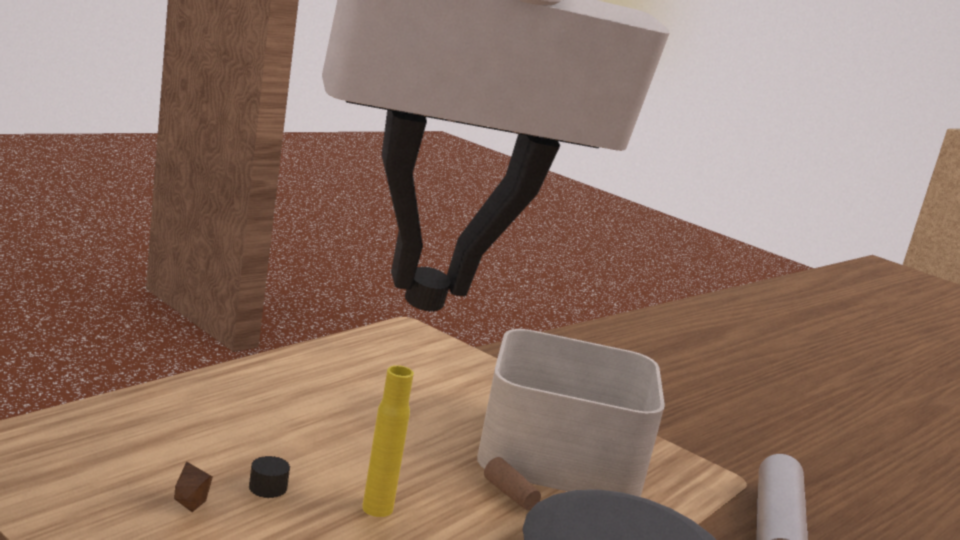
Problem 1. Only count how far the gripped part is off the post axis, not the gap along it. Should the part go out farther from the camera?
No
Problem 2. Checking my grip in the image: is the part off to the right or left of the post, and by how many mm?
Right, 6.6 mm
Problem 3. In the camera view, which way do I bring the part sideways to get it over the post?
To the left
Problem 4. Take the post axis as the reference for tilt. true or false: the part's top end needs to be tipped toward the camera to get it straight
false
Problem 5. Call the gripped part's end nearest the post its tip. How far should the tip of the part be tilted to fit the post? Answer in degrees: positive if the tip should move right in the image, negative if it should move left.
+5.6°
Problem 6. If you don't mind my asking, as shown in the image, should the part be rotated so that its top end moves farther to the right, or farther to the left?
Its top end should move 5.6° farther to the left.
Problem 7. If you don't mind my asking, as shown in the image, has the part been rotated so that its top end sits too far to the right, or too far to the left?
Its top end sits 5.6° too far to the right.
